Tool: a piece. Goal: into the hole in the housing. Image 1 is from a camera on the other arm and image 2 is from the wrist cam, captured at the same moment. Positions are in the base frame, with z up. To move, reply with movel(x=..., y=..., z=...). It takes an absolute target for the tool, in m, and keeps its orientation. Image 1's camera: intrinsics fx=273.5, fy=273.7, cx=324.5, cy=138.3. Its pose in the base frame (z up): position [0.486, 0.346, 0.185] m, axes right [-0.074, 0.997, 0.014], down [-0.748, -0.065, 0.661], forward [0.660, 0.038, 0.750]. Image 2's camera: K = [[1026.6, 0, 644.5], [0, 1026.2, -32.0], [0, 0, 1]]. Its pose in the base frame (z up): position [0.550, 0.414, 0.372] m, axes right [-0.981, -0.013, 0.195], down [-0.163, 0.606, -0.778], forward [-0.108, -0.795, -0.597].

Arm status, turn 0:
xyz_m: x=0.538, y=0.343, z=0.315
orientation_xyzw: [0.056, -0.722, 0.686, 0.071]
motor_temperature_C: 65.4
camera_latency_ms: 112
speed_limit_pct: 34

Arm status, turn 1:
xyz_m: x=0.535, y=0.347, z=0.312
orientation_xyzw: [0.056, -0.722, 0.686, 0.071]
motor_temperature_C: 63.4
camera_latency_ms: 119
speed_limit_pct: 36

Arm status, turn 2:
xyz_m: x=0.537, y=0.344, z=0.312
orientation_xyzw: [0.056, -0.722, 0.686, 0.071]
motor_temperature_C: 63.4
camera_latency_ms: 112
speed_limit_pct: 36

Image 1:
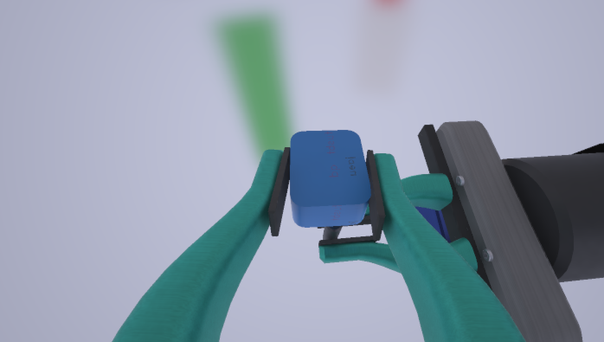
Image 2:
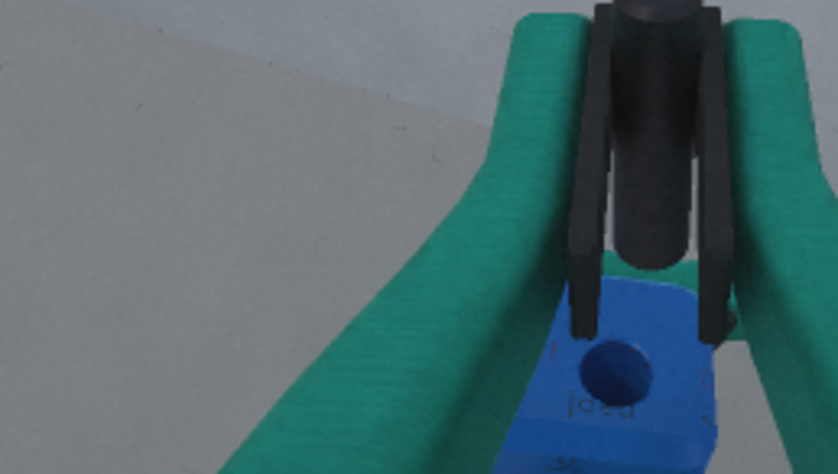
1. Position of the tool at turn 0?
x=0.538, y=0.343, z=0.315
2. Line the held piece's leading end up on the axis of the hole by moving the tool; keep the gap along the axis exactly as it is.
movel(x=0.536, y=0.343, z=0.312)
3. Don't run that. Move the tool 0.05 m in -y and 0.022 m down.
movel(x=0.537, y=0.294, z=0.290)
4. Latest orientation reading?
[0.056, -0.722, 0.686, 0.071]
